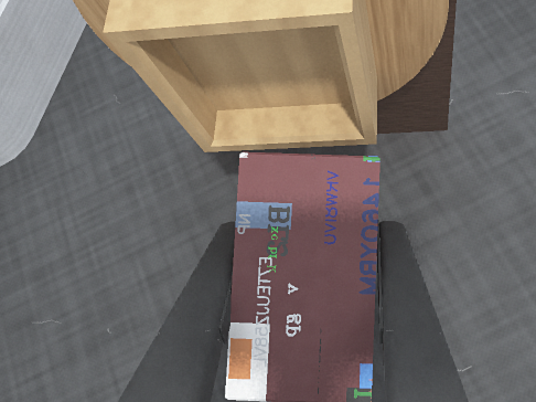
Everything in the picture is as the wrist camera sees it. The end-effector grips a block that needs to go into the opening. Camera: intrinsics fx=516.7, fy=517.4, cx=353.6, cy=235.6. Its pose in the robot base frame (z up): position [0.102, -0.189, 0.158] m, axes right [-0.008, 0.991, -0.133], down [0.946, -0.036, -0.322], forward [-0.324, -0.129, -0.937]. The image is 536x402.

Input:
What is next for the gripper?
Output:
Tilt the block's back end 14° towards the camera, pivoting on its tip. Twist it 7° counterclockwise, as seen from its back end. Shift the block 14.0 mm left and 20.6 mm towards the camera. Then guide it straight in.
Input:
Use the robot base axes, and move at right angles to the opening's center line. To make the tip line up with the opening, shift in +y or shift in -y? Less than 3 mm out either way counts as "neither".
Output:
-y
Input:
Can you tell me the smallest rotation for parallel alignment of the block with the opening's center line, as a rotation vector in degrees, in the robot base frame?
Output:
[0, -14, 3]
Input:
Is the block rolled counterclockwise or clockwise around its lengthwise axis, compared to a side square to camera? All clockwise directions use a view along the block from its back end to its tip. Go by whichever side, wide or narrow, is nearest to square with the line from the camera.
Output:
counterclockwise
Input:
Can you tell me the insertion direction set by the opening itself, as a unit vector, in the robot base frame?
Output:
[-1.00, 0.01, 0.00]
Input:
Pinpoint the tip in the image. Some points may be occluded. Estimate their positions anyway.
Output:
[316, 168]
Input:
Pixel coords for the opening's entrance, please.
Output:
[262, 97]
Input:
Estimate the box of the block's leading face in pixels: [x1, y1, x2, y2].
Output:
[243, 151, 377, 182]
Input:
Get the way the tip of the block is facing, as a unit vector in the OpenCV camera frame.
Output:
[0.04, -1.00, 0.09]
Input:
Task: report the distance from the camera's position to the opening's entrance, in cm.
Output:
12.1 cm
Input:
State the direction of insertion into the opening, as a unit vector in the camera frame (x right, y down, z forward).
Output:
[0.02, -0.95, 0.32]
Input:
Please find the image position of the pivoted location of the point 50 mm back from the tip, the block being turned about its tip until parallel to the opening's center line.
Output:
[307, 366]
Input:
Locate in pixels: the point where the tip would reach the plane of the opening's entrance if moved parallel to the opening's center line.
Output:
[317, 147]
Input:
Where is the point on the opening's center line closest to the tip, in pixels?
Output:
[260, 122]
